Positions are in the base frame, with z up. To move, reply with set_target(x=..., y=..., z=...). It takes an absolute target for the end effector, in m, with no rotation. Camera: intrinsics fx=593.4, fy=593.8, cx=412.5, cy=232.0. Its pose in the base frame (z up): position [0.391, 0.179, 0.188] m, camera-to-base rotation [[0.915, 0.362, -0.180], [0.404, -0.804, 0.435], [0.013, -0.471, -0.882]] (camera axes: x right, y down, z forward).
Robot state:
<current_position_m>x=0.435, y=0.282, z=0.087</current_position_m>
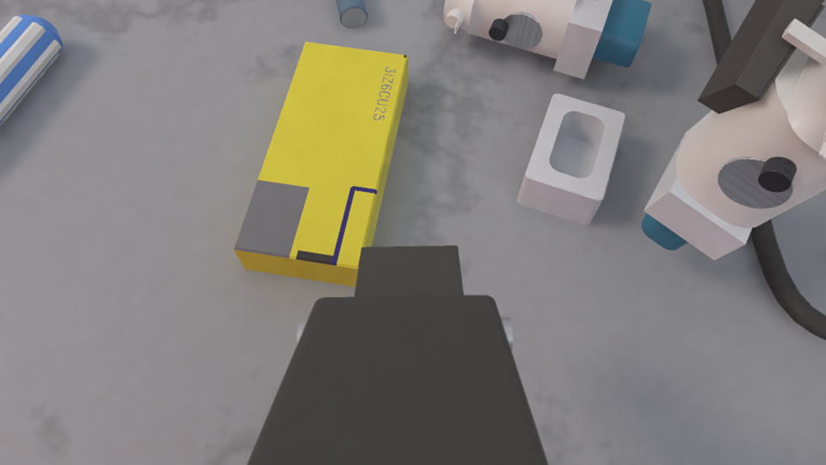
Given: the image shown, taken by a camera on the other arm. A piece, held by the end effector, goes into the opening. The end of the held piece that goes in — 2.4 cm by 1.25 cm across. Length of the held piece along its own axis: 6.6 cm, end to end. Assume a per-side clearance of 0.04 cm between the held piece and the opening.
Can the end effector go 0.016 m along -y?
set_target(x=0.435, y=0.266, z=0.087)
